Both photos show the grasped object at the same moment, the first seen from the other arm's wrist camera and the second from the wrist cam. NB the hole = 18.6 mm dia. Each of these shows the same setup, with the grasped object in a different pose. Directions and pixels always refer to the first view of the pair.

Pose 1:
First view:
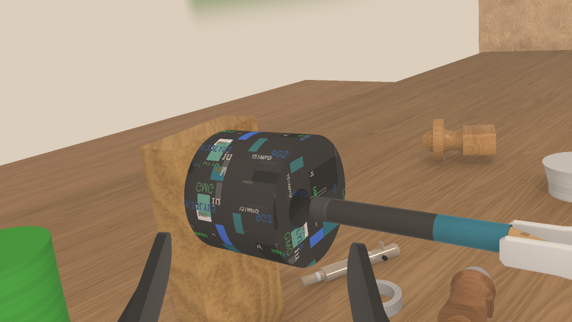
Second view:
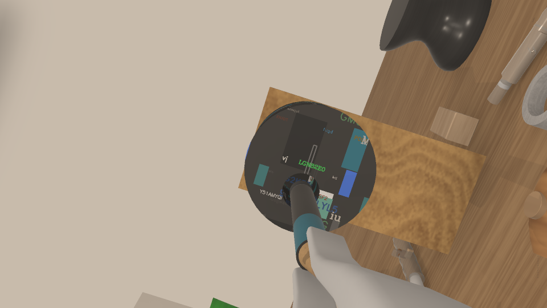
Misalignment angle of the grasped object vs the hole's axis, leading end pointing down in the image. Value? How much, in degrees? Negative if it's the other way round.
0
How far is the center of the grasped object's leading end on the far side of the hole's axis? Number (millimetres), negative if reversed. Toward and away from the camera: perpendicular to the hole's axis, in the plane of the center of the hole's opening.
+1.0
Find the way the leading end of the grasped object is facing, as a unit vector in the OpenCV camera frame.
[-0.81, -0.08, 0.58]

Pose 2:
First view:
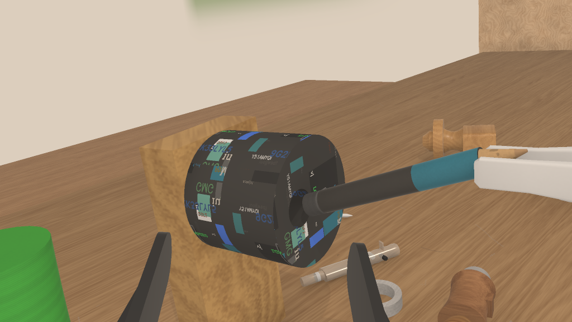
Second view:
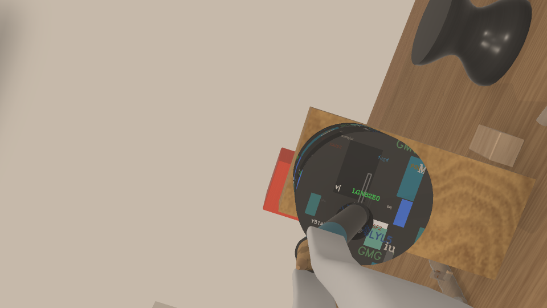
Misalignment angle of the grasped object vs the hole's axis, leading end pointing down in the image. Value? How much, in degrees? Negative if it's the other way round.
+18
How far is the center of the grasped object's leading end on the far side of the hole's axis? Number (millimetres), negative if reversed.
+4.0
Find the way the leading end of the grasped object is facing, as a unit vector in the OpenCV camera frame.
[-0.73, 0.25, 0.64]

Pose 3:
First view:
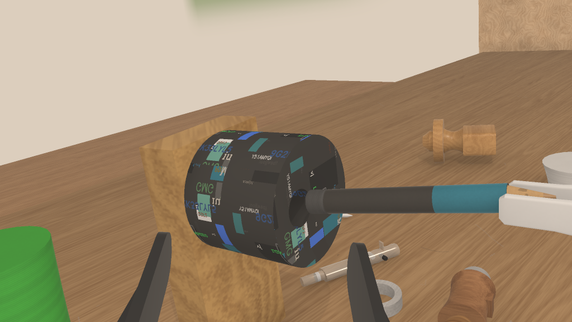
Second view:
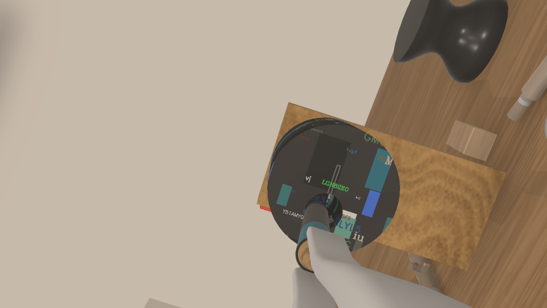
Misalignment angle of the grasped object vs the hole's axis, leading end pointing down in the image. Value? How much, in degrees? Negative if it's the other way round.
+8
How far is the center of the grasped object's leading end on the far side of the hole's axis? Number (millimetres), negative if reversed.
-2.1
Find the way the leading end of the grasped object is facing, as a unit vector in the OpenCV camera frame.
[-0.84, 0.06, 0.54]

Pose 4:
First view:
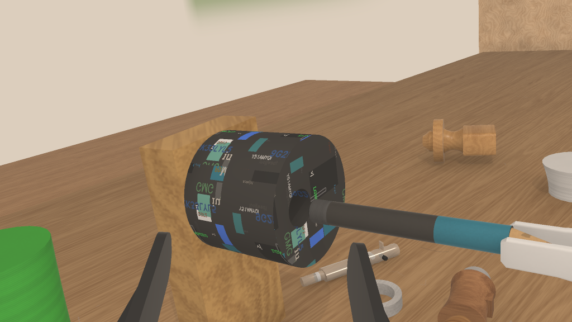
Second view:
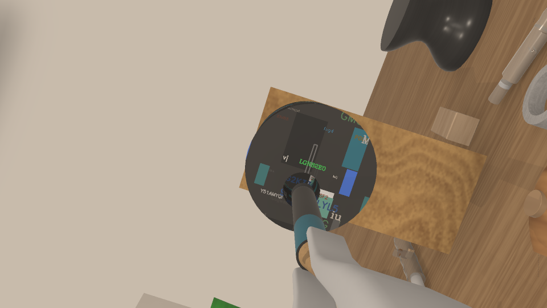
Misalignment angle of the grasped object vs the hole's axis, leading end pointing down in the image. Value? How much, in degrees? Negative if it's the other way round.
0
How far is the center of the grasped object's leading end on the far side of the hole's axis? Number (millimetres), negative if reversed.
+0.4
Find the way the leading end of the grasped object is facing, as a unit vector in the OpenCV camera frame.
[-0.82, -0.07, 0.57]

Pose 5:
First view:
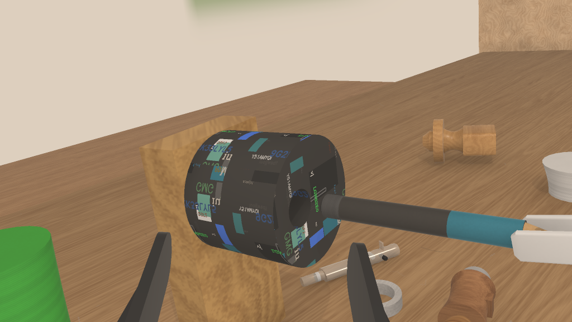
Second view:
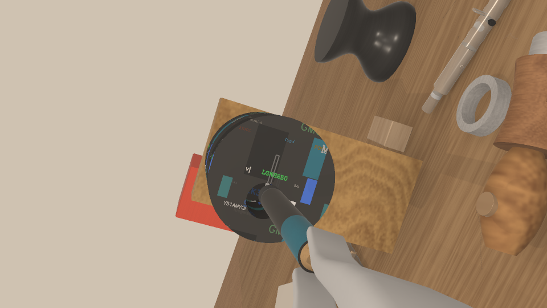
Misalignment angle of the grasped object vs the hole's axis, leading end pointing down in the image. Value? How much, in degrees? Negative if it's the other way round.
0
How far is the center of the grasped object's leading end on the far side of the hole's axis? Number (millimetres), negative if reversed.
+4.2
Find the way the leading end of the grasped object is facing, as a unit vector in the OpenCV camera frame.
[-0.81, -0.08, 0.58]

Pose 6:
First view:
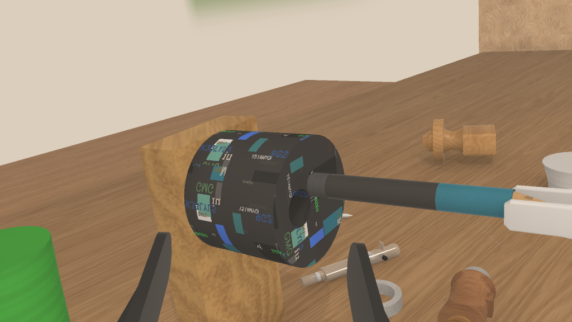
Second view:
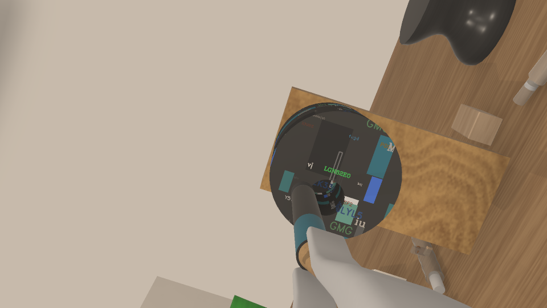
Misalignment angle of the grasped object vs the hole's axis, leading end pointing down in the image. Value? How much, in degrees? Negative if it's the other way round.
+1
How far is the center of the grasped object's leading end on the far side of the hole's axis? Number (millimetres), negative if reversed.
-4.9
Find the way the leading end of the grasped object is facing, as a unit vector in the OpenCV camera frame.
[-0.84, -0.06, 0.54]
